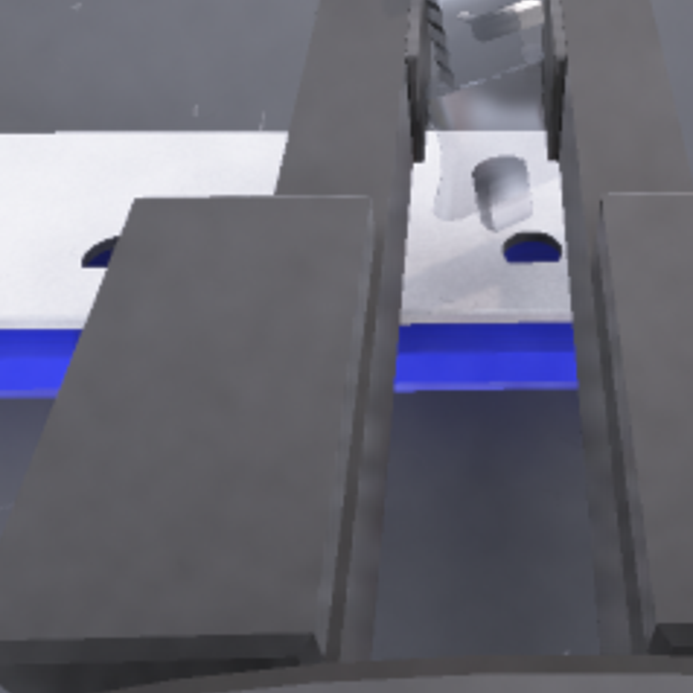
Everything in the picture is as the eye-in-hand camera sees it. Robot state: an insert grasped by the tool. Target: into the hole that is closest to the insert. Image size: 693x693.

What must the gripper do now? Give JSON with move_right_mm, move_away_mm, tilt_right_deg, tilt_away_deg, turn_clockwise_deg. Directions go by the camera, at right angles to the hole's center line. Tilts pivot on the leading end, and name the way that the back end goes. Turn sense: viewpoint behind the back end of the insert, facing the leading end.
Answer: {"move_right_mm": 3.9, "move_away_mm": -0.1, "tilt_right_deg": 9, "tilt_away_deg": -4, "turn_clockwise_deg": 28}
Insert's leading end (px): (507, 218)
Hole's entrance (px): (532, 250)
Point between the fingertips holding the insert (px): (486, 12)
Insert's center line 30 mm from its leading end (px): (476, 34)
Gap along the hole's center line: 5.7 mm
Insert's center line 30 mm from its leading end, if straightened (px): (509, 38)
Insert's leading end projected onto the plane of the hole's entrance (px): (507, 249)
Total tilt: 10°
